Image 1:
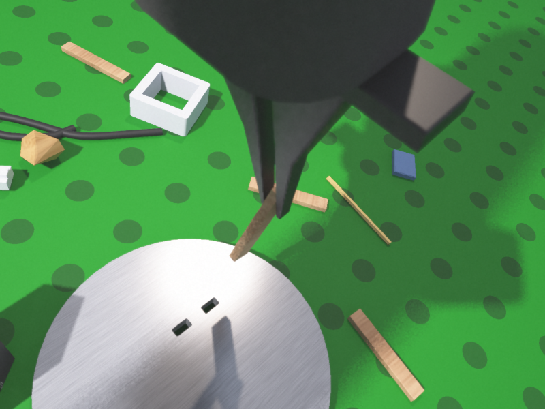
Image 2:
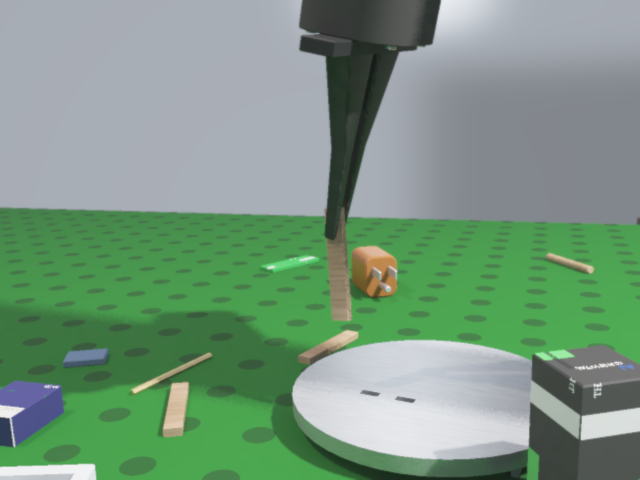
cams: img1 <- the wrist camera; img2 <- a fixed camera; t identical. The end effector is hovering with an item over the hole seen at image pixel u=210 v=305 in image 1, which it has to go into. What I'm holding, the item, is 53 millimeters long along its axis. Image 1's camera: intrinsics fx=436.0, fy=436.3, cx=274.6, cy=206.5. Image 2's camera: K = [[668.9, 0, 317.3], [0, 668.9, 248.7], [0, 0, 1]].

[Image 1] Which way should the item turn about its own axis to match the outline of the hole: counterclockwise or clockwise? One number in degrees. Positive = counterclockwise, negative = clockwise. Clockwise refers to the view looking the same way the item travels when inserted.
1
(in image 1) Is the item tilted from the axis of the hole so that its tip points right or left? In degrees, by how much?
9° left
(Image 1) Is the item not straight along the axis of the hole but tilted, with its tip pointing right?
no
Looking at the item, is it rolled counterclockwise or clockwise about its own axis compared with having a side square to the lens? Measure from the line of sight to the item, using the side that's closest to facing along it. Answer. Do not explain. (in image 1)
clockwise
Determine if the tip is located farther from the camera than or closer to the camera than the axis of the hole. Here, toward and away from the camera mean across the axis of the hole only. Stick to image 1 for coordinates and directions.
farther
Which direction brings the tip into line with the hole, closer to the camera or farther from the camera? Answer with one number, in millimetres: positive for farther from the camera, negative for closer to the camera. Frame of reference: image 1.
-12.0
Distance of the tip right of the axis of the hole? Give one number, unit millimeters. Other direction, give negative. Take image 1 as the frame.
5.5
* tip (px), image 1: [238, 254]
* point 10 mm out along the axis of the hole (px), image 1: [212, 297]
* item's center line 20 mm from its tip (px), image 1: [253, 232]
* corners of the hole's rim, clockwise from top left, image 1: [199, 307], [214, 296], [220, 303], [206, 314]
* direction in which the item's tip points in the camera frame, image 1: [-0.37, 0.54, 0.76]
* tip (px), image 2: [342, 319]
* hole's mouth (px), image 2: [370, 393]
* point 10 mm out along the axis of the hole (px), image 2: [369, 373]
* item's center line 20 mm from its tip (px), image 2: [339, 277]
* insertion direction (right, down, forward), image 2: [0.03, 0.98, 0.21]
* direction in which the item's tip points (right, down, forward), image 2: [0.07, 1.00, 0.07]
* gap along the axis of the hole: 35.7 mm
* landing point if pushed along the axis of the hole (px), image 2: [343, 390]
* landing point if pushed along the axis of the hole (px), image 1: [227, 287]
